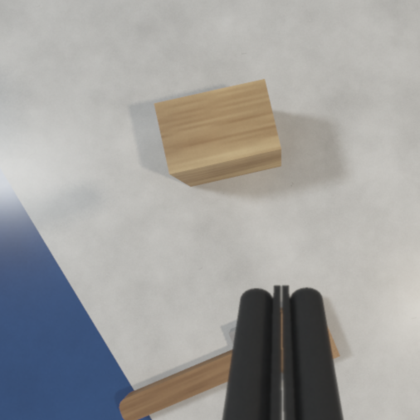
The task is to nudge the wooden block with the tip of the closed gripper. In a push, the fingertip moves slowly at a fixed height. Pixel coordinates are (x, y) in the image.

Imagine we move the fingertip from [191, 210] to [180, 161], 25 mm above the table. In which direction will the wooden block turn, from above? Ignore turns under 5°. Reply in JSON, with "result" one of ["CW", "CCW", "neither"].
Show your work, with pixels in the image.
In the image, it goes mostly up.
The center of mass is at [224, 138].
The push's line passes left of the center of mass.
Pushing up, left of the center of mass, turns it clockwise.
Answer: {"result": "CW"}
